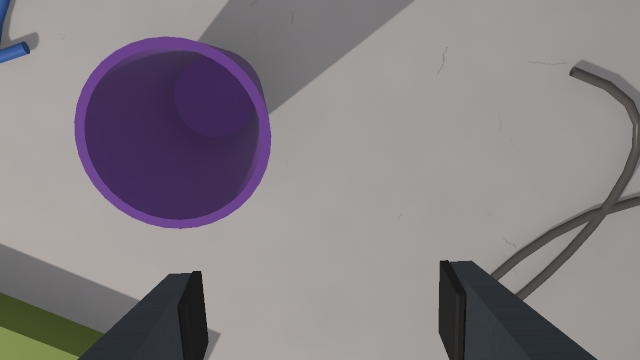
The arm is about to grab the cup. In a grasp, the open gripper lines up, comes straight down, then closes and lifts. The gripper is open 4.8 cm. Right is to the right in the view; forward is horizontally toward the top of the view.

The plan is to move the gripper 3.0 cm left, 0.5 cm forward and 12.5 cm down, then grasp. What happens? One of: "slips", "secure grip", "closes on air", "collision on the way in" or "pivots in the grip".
secure grip
